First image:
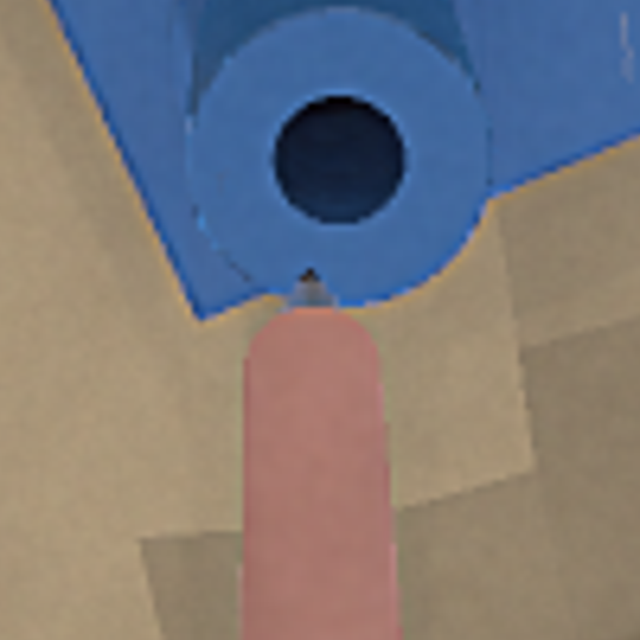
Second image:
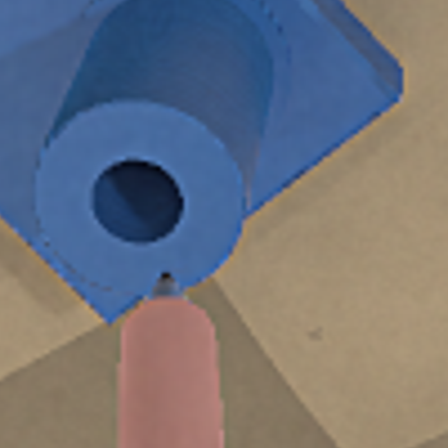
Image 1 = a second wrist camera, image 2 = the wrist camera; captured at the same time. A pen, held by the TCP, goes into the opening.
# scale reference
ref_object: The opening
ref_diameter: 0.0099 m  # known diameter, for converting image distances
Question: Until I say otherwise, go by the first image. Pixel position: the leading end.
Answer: x=309, y=275

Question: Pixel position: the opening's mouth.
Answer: x=339, y=160

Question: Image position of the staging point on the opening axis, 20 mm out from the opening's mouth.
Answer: x=347, y=234

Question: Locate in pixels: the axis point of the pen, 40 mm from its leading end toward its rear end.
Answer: x=319, y=574

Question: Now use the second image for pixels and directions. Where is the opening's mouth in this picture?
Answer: x=137, y=202

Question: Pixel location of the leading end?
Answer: x=166, y=275

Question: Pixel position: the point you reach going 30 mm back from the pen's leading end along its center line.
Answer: x=170, y=424

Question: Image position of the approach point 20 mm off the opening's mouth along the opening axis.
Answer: x=107, y=291

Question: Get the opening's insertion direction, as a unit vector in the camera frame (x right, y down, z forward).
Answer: [0.15, -0.38, 0.91]

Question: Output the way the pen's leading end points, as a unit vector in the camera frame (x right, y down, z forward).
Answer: [0.00, -0.34, 0.94]

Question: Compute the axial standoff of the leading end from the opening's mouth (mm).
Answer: 14.6 mm

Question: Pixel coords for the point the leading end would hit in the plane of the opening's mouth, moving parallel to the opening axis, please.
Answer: x=184, y=211

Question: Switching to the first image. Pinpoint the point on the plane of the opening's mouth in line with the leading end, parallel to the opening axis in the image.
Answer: x=306, y=219

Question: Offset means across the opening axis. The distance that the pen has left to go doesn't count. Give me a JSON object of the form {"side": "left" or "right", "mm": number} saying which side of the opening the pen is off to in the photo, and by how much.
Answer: {"side": "left", "mm": 2.4}

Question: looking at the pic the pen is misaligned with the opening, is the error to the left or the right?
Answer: to the left

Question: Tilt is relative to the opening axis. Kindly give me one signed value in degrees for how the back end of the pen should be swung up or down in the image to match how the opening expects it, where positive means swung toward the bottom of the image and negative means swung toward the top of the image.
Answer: -9°

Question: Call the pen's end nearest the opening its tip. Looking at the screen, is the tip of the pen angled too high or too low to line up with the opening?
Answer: Too high

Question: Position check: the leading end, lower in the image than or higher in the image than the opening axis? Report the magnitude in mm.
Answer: lower, 4.5 mm

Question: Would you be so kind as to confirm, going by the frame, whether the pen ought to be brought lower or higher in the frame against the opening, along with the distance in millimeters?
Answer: Higher, 4.5 mm
